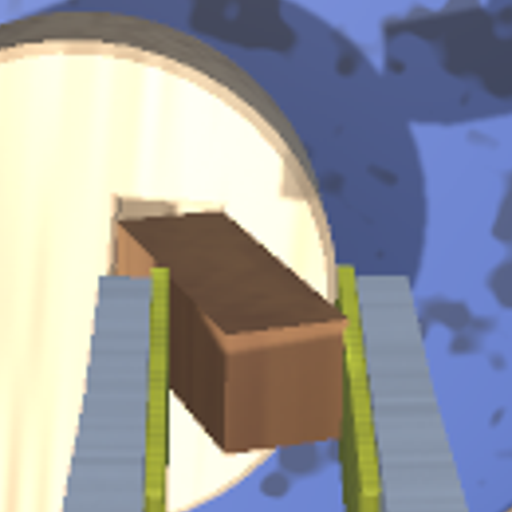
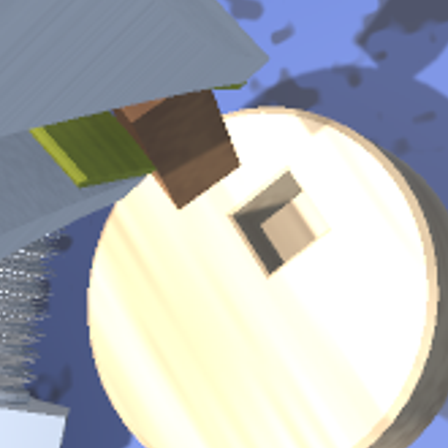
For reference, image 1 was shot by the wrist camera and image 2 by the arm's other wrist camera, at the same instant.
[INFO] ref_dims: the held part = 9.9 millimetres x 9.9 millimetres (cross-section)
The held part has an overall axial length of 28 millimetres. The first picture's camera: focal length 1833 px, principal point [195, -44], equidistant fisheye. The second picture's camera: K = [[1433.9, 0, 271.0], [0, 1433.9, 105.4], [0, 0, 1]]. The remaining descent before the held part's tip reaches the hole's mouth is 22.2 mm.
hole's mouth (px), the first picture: [166, 253]
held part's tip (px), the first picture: [169, 267]
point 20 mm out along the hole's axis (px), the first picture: [163, 320]
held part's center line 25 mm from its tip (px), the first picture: [270, 371]
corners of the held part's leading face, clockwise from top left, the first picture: [115, 220], [222, 209], [221, 312], [116, 325]
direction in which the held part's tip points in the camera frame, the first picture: [-0.32, -0.17, 0.93]
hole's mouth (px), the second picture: [278, 221]
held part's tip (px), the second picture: [188, 160]
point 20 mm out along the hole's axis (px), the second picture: [217, 198]
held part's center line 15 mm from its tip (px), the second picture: [166, 113]
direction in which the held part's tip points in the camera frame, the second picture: [0.12, 0.41, 0.91]
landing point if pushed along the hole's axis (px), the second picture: [257, 188]
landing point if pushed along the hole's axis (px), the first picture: [172, 199]
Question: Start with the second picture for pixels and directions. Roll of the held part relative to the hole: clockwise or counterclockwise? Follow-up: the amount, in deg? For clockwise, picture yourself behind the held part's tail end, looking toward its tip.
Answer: counterclockwise, 5°
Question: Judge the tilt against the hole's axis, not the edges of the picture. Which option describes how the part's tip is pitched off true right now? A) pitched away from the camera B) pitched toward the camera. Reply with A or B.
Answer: A
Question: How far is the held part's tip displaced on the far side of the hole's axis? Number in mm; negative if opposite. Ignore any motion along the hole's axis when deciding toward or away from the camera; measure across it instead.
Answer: 5
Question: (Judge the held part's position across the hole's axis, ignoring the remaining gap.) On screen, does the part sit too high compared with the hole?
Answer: Yes
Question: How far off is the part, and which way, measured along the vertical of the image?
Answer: 3 mm toward the top
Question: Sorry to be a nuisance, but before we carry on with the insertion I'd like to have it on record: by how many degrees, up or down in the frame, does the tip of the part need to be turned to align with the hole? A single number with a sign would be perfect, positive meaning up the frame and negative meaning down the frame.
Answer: +16°
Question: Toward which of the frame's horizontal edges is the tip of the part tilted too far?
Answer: Toward the bottom edge
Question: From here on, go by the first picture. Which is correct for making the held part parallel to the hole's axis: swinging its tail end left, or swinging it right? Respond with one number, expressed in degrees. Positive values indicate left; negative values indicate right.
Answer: 19
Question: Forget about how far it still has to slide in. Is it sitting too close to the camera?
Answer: Yes
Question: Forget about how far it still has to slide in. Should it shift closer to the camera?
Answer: No
